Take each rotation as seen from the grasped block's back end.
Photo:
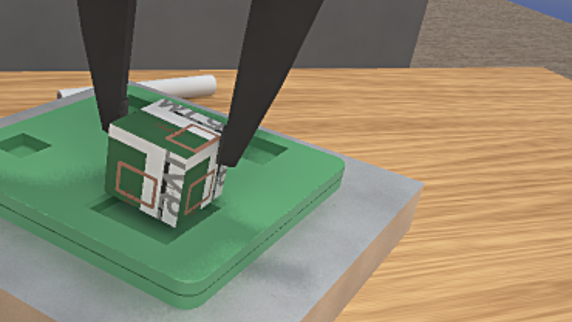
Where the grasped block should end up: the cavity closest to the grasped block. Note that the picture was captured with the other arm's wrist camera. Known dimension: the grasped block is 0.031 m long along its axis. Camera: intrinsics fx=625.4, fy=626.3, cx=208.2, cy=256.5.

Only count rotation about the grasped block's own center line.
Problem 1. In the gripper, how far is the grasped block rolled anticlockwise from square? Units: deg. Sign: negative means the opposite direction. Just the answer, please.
-18

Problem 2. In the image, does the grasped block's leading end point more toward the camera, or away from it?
away

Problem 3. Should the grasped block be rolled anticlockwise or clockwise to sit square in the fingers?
anticlockwise
